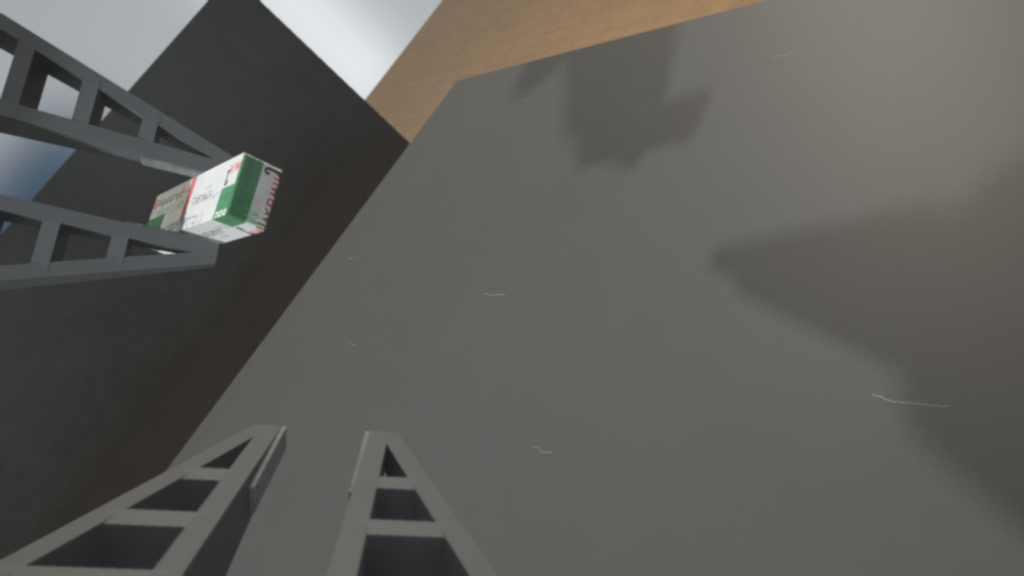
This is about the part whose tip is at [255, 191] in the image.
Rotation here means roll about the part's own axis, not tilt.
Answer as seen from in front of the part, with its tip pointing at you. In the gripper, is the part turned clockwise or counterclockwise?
Clockwise

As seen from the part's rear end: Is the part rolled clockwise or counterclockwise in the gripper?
Counterclockwise
